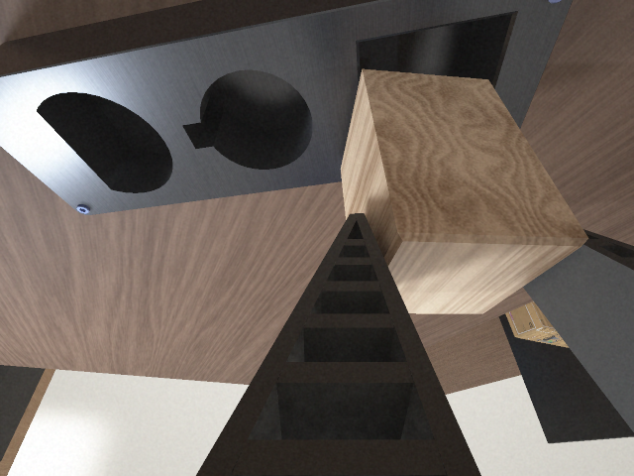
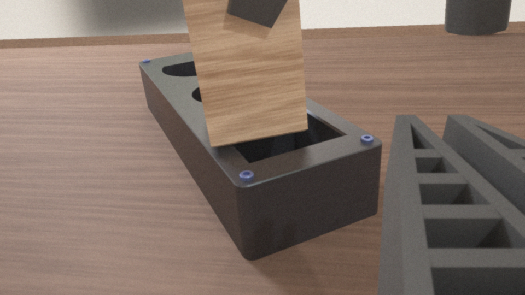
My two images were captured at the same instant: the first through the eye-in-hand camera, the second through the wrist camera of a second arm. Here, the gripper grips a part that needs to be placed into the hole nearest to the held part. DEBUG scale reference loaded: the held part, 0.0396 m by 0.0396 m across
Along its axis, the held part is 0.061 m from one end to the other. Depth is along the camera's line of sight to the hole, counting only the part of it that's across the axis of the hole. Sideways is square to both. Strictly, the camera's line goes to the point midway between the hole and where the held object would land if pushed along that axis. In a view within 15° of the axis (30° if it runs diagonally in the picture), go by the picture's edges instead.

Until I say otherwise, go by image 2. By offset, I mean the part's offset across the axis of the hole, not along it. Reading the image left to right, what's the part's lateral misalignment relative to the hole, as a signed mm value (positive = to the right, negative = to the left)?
-10 mm
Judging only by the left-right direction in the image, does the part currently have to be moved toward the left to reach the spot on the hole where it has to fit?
No
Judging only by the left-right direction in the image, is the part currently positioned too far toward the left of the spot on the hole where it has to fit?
Yes
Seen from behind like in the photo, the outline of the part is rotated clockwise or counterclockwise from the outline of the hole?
clockwise
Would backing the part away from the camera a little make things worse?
Yes
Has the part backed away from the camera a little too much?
Yes
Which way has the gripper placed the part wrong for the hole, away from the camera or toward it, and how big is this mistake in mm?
Away from the camera, 4 mm.
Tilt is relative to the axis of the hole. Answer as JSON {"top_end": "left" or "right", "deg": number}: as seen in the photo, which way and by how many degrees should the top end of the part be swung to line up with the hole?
{"top_end": "right", "deg": 2}
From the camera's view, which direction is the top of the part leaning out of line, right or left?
Left
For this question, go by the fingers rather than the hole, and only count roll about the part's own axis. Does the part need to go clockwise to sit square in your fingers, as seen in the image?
No
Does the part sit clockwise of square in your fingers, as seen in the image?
Yes
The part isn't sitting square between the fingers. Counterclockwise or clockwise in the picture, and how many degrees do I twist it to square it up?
Counterclockwise, 6°
